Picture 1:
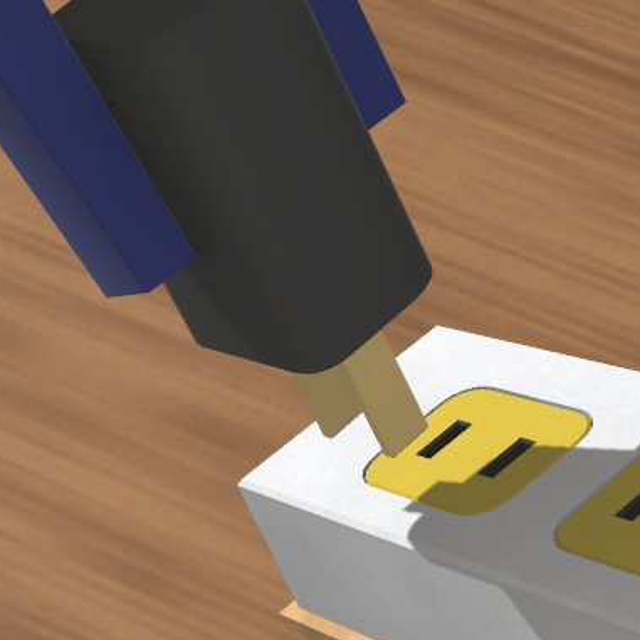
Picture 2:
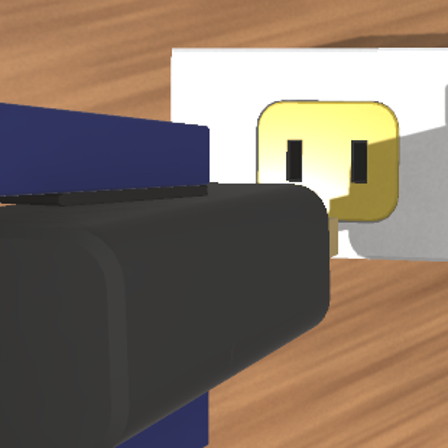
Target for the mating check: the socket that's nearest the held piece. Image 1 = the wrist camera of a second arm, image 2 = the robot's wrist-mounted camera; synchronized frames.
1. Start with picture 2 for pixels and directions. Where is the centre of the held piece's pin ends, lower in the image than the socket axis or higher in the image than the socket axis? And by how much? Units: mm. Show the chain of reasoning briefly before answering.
Tip at (299, 234), socket at (326, 161)
Gap along the axis ≈ 11.2 mm
Pushed straight in, it lands at (329, 227)
Its miss has a component of 66.3 px down in the image
Scale that way ≈ 5.38 px/mm
Offset = 66.3 / 5.38 = 12.3 mm
Answer: lower, 12.3 mm

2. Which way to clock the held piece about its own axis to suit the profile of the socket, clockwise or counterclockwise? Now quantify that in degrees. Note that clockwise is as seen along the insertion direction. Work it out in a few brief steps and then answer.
Across its tip, its midline runs from (299, 216) to (300, 252)
Matched to the socket, that would run from (299, 216) to (300, 252)
So it's rolled about 0°
Answer: 0°

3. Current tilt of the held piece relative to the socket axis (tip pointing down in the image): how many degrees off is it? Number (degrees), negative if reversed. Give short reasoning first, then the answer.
Tip at (299, 234)
50 mm back along its center line: (70, 310)
If it were straight, that would be at (66, 287)
The difference has a component of 23.2 px down in the image
At about 9.4 px/mm, that's 23.2 / 9.4 = 2.5 mm
Its tail end leans asin(2.5 / 50) = 3° that way, so its tip points up in the image
Answer: -3
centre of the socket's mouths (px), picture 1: (474, 448)
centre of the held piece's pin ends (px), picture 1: (376, 433)
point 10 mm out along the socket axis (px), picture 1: (447, 384)
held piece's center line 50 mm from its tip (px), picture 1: (196, 82)
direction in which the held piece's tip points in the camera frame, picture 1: [0.43, 0.72, 0.54]
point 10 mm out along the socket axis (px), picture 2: (299, 162)
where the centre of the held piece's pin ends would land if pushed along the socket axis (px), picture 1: (409, 505)

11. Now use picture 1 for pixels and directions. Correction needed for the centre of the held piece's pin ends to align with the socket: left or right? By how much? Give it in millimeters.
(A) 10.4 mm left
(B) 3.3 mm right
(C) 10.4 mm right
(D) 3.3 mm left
C
